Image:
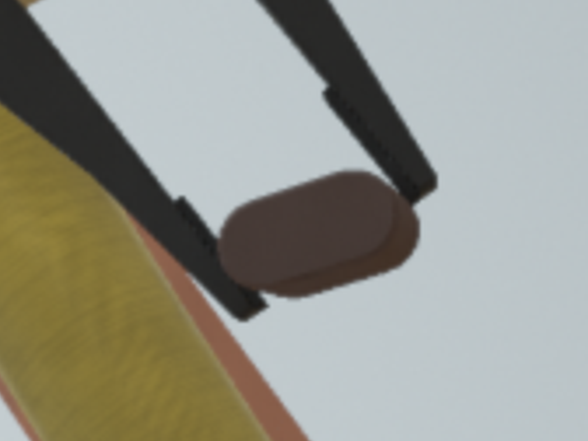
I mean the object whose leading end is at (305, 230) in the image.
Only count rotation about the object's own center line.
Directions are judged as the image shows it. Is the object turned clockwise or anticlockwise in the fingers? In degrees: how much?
Clockwise, 20°
